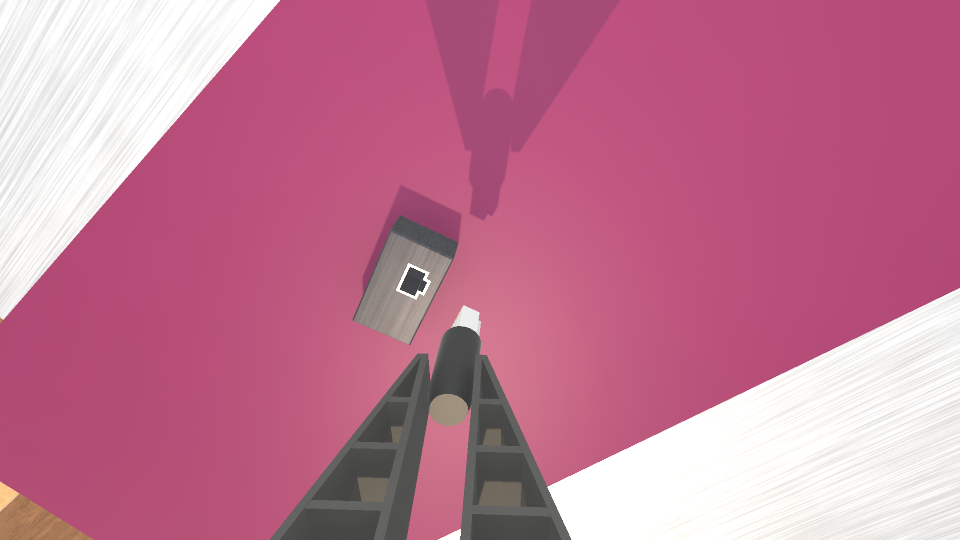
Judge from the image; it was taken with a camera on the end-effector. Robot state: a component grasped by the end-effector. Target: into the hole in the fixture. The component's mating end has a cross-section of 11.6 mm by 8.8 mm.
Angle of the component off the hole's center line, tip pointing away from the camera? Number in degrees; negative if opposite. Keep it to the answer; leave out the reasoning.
0

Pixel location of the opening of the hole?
(412, 281)

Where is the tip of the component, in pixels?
(464, 320)

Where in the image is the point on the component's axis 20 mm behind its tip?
(459, 352)

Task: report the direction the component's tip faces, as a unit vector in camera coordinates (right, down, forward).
[0.07, -0.44, 0.90]

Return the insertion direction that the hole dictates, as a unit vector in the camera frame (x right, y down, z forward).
[0.07, -0.44, 0.90]

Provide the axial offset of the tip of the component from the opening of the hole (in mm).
22.6

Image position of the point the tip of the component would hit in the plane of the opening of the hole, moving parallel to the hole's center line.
(470, 291)
